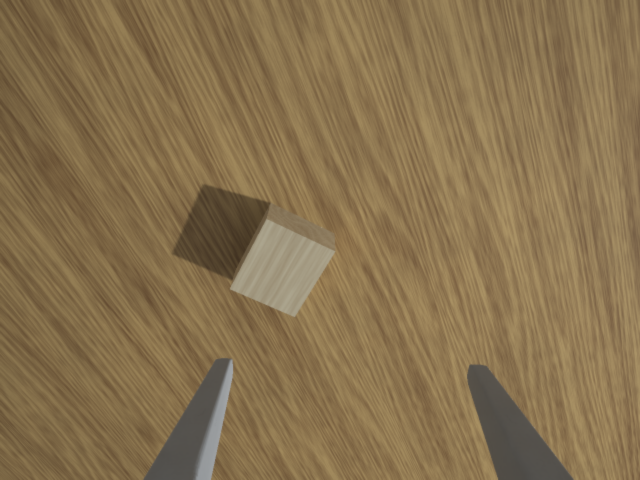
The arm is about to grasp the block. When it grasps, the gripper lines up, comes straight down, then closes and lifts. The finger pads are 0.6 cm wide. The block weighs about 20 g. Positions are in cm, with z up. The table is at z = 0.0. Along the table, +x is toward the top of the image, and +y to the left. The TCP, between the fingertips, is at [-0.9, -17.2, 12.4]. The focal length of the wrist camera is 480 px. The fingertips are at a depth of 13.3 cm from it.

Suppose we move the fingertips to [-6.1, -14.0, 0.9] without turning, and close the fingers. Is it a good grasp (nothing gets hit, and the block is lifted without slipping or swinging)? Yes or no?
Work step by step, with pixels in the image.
Open fingertips: [218, 292] and [339, 295]
Their height above the table: 0.9 cm
Way in: clear.
The fingers overlap it by 1.0 cm from their tips.
They meet a corner or a slope.
That's too steep for friction to hold.
Answer: No

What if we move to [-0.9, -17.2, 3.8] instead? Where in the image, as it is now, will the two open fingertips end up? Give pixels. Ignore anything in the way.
[267, 229] and [417, 233]

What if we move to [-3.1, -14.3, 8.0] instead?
[180, 329] and [352, 333]
